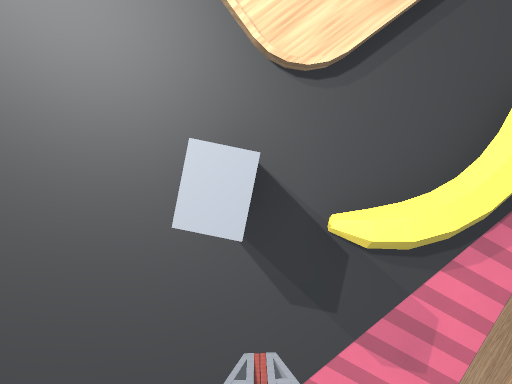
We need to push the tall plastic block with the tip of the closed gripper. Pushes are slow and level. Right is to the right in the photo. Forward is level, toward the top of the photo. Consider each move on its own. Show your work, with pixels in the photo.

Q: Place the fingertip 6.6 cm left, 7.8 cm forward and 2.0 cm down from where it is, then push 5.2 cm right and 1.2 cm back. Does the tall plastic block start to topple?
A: Center of mass: (226, 185)
Path: (103, 163) to (228, 192)
The push is 11.1 cm up, and the edge of the base is 1.5 cm past the center of mass.
Tipping takes table friction over about 0.1, and most tables have more.
Answer: Yes.

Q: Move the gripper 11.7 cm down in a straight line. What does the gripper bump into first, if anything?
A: Path of the gripper's tip: (260, 369) to (257, 281)
Height above the table: 13.0 cm to 1.3 cm
Nothing is in the way.
Answer: Nothing

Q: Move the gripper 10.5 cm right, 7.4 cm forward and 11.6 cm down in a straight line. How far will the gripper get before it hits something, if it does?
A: Path of the gripper's tip: (260, 369) to (412, 174)
Height above the table: 13.0 cm to 1.5 cm
Nothing is in the way.
Answer: All the way
